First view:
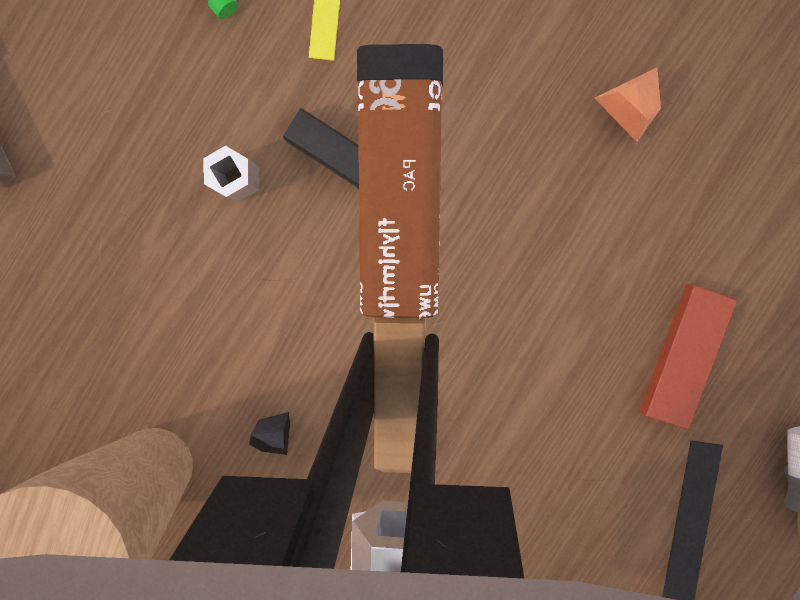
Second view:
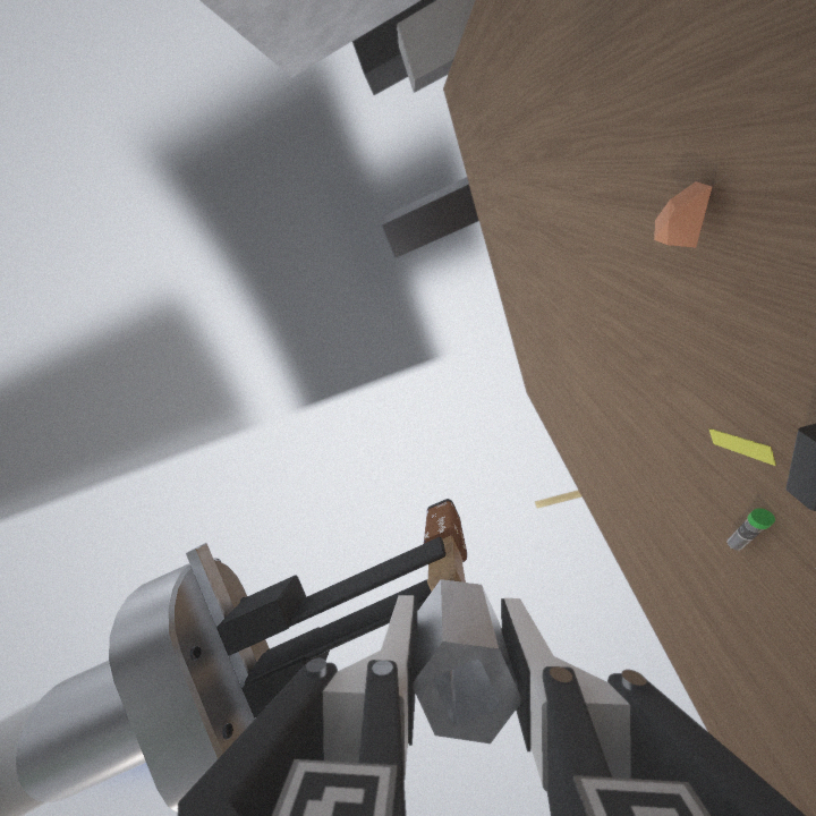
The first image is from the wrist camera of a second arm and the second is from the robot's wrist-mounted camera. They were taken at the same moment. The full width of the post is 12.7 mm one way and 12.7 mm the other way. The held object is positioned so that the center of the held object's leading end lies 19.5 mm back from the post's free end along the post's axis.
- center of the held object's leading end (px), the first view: [400, 523]
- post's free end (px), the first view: [399, 465]
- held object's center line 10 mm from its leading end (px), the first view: [400, 555]
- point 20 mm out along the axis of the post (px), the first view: [399, 531]
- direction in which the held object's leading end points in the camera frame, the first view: [0.02, -0.98, -0.21]
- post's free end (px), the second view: [447, 591]
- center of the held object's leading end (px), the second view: [458, 616]
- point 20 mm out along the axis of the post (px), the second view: [449, 621]
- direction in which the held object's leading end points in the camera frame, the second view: [0.07, -0.01, 1.00]
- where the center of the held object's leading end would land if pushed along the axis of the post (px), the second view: [455, 588]
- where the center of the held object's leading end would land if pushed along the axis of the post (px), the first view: [401, 459]

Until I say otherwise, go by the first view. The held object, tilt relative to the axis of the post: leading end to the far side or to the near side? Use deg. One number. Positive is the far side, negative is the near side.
-0.2

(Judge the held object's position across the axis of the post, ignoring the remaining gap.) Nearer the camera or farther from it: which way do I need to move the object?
Nearer the camera.

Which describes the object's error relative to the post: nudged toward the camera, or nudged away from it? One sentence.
It's nudged away from the camera.

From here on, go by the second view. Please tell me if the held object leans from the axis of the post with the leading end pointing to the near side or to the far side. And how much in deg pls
0.9 degrees to the near side

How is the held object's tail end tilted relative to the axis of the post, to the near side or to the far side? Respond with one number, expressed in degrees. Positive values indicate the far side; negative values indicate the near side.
0.9

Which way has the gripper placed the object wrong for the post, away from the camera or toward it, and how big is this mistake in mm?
Toward the camera, 1 mm.
